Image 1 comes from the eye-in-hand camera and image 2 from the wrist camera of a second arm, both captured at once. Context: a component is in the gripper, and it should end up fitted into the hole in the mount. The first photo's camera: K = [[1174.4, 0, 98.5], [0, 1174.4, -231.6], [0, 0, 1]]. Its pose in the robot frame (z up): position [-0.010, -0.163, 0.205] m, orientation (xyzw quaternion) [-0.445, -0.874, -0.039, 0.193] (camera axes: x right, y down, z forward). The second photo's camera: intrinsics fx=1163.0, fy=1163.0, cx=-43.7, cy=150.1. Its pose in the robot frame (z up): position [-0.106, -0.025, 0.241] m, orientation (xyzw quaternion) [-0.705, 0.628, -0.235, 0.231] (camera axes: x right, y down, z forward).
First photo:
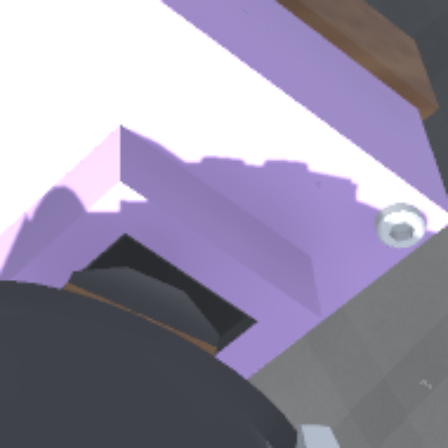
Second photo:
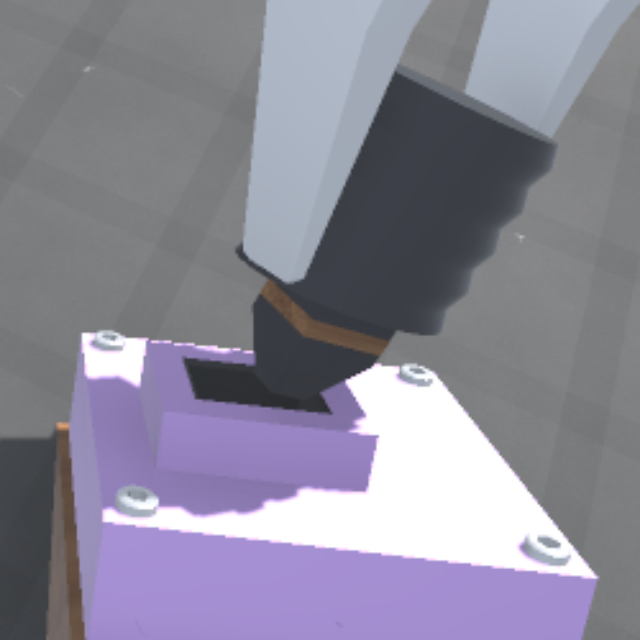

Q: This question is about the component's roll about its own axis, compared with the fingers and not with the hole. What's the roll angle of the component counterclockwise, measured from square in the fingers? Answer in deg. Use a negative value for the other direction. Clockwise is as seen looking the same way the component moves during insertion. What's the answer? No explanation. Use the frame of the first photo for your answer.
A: -14
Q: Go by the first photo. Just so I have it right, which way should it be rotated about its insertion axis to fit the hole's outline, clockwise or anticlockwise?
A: Clockwise
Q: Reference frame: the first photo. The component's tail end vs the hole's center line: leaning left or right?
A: Left
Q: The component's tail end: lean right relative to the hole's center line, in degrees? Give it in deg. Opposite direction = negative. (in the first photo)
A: -13
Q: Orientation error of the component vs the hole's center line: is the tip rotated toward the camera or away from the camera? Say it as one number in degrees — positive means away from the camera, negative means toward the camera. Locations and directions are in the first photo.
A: 16
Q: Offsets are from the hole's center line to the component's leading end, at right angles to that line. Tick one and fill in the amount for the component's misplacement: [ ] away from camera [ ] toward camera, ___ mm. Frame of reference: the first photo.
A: Toward camera, 5.2 mm
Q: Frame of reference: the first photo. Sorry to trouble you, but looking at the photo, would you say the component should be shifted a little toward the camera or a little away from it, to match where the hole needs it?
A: away
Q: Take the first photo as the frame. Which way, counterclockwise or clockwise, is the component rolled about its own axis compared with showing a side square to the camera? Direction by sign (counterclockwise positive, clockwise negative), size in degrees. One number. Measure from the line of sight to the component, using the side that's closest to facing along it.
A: 2
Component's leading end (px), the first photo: (149,296)
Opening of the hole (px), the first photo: (149,313)
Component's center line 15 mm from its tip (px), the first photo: (123,366)
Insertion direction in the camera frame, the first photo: [0.02, -0.40, 0.92]
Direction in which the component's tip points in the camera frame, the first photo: [0.25, -0.13, 0.96]
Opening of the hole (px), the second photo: (254,384)
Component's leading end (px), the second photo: (279,386)
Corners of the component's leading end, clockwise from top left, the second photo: (254,373), (286,381), (303,400), (271,392)
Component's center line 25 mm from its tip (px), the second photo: (354,270)
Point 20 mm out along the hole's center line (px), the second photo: (272,280)
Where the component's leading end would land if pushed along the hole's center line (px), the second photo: (277,396)
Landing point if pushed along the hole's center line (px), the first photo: (149,285)
